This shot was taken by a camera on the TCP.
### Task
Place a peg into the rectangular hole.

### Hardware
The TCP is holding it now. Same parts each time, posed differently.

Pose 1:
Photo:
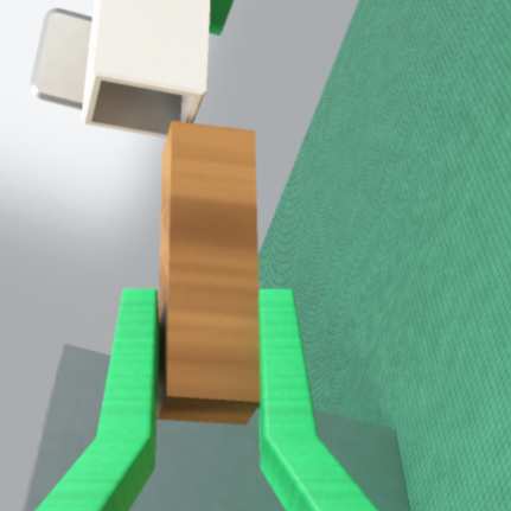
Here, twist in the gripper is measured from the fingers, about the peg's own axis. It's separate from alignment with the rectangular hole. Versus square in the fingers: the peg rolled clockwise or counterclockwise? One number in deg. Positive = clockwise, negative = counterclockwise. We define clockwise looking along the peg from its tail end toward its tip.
11

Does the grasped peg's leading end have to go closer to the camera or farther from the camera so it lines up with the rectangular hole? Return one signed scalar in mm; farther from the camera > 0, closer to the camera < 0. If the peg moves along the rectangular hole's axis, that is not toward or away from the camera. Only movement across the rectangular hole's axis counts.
-6.0
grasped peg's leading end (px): x=207, y=143
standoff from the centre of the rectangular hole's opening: 0.4 mm

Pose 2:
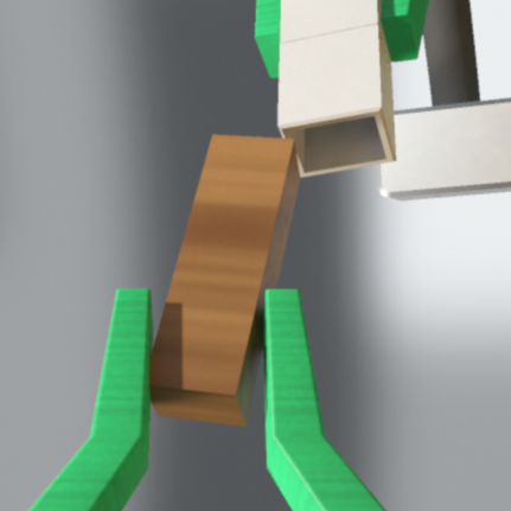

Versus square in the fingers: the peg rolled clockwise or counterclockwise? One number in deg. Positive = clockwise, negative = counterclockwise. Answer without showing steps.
-10

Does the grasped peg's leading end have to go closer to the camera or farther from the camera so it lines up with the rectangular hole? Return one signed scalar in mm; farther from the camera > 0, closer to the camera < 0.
1.9
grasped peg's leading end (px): x=257, y=156
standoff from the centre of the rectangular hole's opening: 3.8 mm

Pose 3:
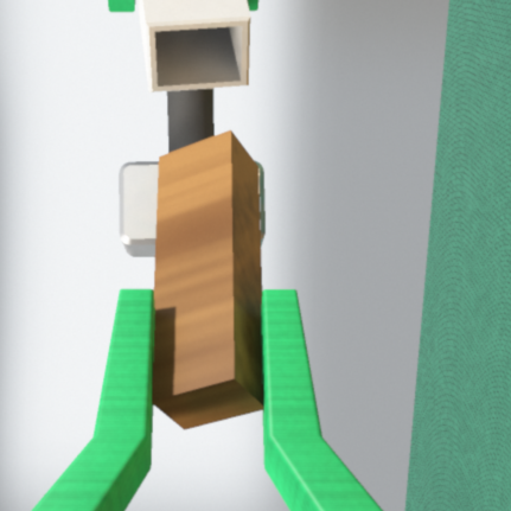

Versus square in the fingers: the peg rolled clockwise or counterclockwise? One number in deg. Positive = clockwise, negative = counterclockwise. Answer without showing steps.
-29

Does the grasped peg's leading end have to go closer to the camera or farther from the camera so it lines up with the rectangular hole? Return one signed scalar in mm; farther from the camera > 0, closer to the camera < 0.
-9.0
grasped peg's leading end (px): x=208, y=161
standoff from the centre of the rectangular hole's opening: 12.0 mm

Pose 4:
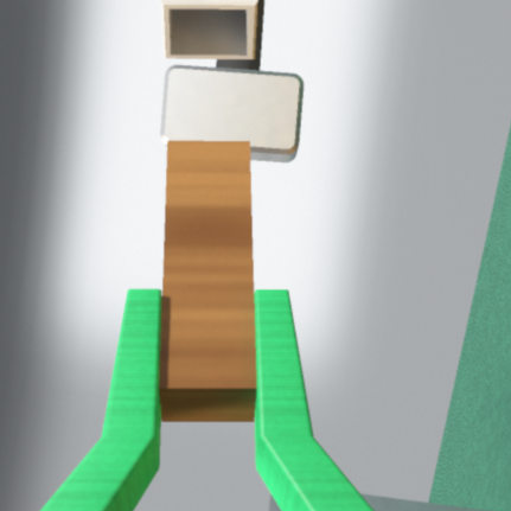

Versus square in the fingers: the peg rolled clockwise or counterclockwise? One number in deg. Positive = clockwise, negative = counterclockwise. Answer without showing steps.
0

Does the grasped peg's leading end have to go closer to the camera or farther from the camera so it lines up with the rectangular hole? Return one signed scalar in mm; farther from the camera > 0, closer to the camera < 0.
0.0
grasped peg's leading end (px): x=208, y=161
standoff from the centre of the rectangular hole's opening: 26.4 mm

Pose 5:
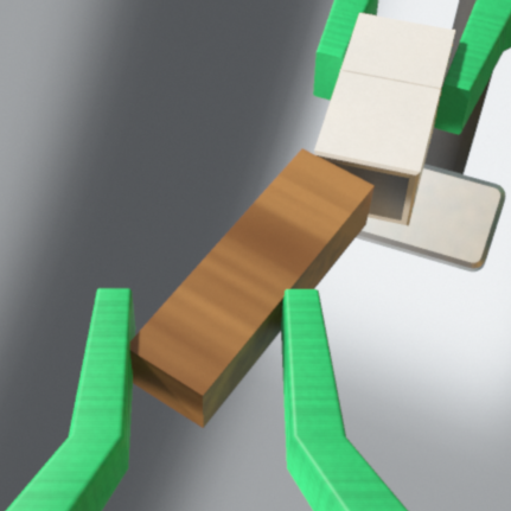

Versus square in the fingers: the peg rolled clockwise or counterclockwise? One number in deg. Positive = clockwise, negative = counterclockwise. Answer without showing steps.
0

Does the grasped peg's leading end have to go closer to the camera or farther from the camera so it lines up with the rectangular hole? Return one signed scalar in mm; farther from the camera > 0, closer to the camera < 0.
1.6
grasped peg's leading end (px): x=334, y=186
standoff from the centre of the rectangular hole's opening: 2.0 mm

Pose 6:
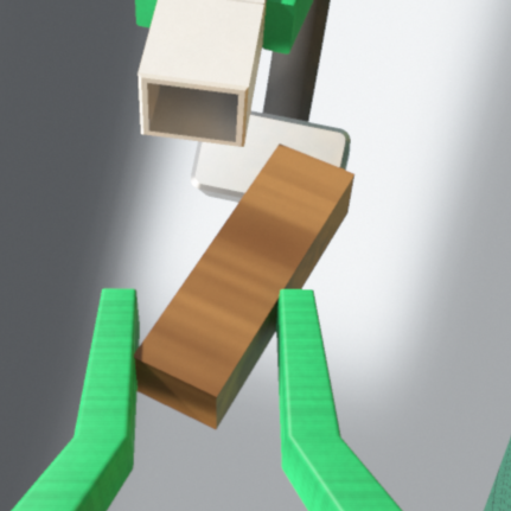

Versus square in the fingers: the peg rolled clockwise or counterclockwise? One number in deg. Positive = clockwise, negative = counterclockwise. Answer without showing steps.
0

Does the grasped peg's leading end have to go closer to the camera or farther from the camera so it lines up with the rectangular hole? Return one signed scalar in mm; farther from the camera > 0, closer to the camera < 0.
-6.4
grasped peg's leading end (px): x=314, y=178
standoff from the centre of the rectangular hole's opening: 2.1 mm
